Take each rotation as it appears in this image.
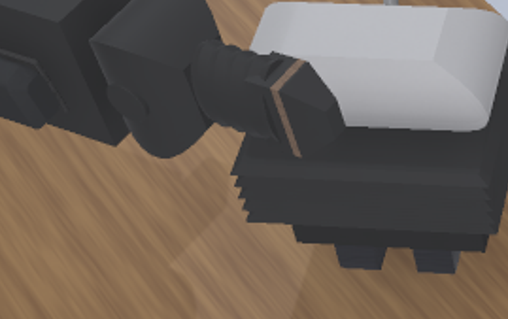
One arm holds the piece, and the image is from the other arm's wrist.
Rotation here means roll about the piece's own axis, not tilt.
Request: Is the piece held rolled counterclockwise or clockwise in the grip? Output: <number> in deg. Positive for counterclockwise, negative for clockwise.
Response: -7
